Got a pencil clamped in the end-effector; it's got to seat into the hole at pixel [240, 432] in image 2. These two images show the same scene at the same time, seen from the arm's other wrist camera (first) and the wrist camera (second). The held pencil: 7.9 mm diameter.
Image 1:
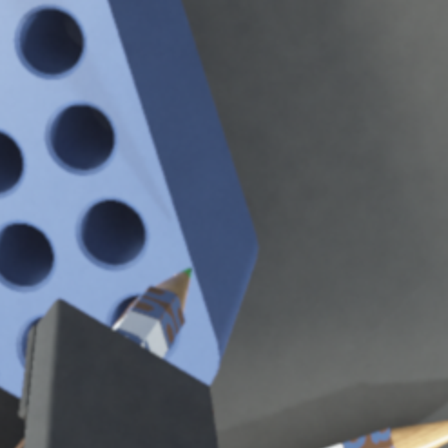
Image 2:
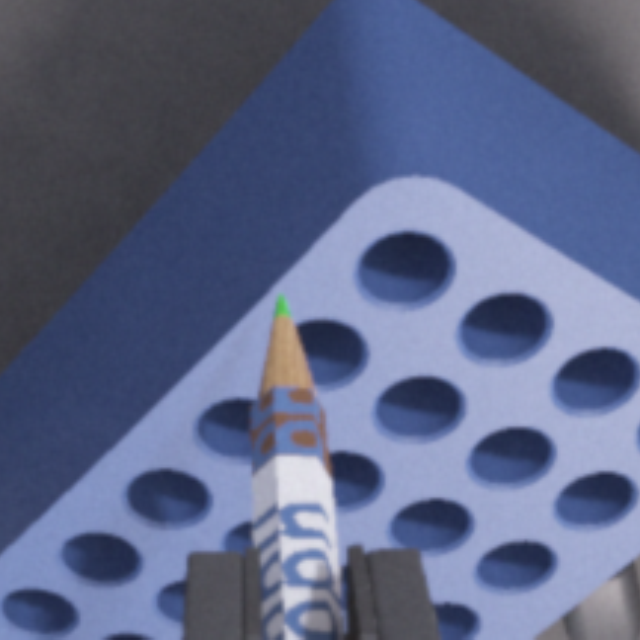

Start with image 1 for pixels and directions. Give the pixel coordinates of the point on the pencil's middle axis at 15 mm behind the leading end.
(165, 303)
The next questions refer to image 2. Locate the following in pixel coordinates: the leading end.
(280, 296)
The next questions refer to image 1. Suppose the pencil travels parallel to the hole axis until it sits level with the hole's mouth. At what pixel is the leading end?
(194, 260)
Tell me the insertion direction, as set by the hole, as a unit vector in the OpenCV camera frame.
[0.25, -0.09, 0.96]
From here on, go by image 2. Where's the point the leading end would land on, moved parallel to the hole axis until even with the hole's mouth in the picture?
(280, 274)
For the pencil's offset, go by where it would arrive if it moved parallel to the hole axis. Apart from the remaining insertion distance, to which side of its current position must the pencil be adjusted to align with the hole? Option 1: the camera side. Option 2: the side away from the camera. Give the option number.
2
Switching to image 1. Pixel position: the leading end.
(189, 269)
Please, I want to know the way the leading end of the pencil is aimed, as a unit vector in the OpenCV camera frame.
[0.31, -0.07, 0.95]
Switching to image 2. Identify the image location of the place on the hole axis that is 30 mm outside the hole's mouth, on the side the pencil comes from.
(240, 606)
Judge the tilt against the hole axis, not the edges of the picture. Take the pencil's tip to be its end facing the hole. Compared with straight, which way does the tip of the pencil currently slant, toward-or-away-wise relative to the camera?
Toward the camera
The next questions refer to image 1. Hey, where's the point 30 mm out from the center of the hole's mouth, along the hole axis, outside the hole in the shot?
(22, 190)
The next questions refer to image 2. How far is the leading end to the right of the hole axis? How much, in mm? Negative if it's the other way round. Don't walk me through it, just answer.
5.2
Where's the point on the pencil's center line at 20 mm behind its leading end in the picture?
(288, 418)
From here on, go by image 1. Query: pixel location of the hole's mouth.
(81, 138)
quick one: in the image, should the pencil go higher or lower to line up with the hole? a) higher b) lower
a
